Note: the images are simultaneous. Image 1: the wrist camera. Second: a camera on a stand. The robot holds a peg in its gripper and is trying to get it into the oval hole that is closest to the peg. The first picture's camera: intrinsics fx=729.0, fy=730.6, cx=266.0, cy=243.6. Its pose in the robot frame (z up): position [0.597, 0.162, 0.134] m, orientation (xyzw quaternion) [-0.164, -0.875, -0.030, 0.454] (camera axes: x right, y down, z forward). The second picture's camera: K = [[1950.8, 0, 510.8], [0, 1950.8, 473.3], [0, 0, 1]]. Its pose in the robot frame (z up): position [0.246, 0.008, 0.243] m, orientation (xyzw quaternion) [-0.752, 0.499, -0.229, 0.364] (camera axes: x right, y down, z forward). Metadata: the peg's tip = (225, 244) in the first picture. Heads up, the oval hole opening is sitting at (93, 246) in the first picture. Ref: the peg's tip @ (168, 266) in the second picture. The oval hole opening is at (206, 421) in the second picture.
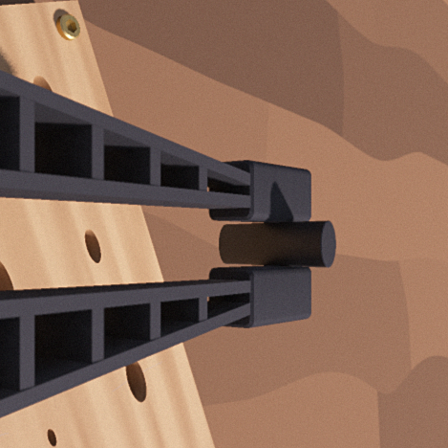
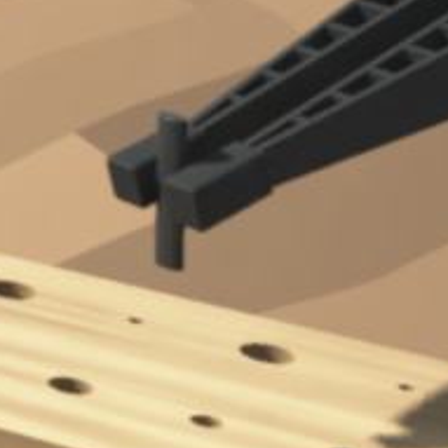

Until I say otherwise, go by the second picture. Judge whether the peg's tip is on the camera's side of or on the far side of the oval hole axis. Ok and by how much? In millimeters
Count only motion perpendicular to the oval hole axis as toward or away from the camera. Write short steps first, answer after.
The second picture: tip at (168, 266), oval hole at (206, 421)
The first picture: tip at (225, 244), oval hole at (93, 246)
Let g be the gap along the axis, d the offset away from the second picture's camera, and s the offset to the right in the second picture
s ≈ -2.7 mm
In the second picture it looks 28.9 mm out along the axis: 0.8 g + 0.6 d = 28.9
In the first picture it looks 23.5 mm out along the axis: 0.65 g - 0.51 d - 0.56 s = 23.5
Solving: g = 35.0 mm, d = 1.5 mm
Answer: Far side, 1.5 mm

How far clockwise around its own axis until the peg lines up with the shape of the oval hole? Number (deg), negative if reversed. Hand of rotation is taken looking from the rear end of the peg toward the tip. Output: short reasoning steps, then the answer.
Across its tip, its midline runs from (161, 267) to (176, 264)
Matched to the oval hole, that would run from (164, 268) to (173, 263)
So it's rolled about 19° clockwise
Answer: -19

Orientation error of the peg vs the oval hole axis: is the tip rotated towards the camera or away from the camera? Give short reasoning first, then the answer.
If it were straight, the peg would be seen about 58° from end-on
It's seen about 72° from end-on
Its rear end leans 72 - 58 = 14° away from the camera, so its tip points towards the camera
Answer: Towards

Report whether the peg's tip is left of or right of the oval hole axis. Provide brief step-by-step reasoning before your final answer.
Tip at (168, 266), oval hole at (206, 421)
Gap along the axis ≈ 34.9 mm
Pushed straight in, it lands at (192, 418)
Its miss has a component of 14.0 px left
Scale that way ≈ 5.24 px/mm
Offset = 14.0 / 5.24 = 2.7 mm
Answer: Left

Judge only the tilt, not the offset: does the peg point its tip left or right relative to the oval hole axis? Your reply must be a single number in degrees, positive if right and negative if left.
-9

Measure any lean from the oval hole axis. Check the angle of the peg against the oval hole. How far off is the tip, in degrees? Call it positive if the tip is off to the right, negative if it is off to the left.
-9°
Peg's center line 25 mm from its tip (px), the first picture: (317, 244)
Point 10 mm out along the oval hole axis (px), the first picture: (125, 241)
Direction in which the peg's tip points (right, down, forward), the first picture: [-0.62, 0.00, 0.79]
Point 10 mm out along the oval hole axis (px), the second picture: (200, 379)
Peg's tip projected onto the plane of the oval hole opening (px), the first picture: (98, 259)

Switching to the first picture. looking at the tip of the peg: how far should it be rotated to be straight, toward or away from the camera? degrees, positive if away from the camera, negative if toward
-16°

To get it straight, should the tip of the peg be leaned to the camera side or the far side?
Lean it 16° to the camera side.
